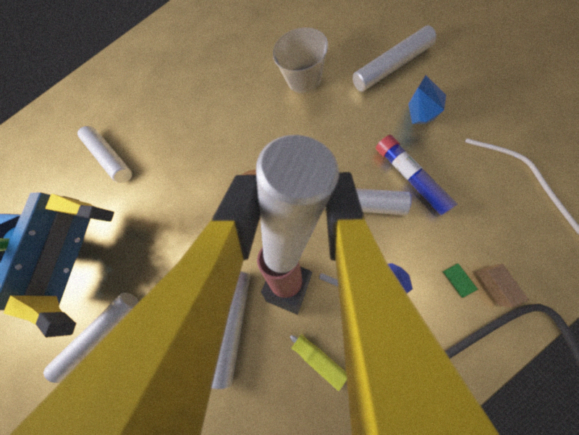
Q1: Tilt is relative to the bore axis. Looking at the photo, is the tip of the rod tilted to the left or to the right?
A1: To the left.

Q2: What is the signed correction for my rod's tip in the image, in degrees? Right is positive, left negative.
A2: 6°

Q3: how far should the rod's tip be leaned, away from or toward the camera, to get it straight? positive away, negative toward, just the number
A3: -10°

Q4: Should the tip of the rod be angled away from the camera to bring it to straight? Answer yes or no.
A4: no

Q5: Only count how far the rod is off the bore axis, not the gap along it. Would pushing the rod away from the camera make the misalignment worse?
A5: No

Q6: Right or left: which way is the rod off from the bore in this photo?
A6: It's off to the right.
